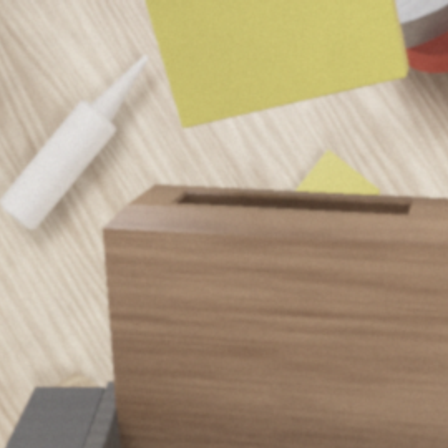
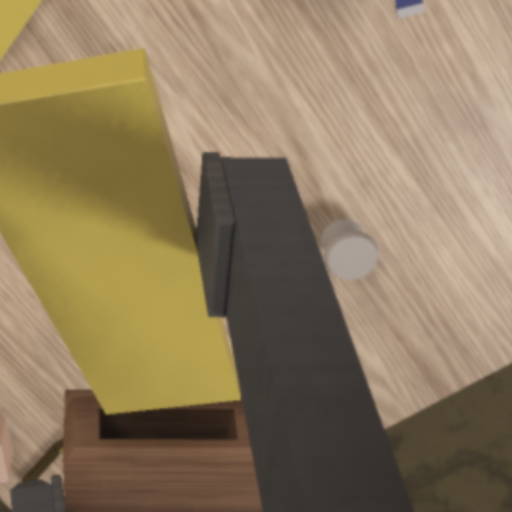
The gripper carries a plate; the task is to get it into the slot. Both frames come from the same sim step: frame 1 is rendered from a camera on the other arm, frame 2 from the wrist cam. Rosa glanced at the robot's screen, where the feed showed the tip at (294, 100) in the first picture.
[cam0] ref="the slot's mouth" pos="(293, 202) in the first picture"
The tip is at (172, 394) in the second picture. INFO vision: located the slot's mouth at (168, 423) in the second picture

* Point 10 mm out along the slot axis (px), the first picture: (294, 110)
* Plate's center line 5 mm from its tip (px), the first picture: (283, 52)
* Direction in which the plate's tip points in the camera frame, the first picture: [0.24, 0.87, 0.43]
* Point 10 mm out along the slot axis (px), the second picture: (171, 398)
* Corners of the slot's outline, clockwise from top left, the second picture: (100, 407), (234, 408), (237, 438), (99, 438)
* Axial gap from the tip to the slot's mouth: 11.0 mm
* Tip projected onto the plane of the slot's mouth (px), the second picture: (168, 421)
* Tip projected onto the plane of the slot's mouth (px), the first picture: (294, 201)

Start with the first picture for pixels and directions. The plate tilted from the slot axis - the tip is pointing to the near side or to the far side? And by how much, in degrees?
Far side, 1°

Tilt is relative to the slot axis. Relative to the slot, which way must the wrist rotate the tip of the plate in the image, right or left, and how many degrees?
Left, 15 degrees

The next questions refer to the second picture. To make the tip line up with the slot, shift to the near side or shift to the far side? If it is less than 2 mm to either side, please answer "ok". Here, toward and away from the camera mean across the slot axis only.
ok
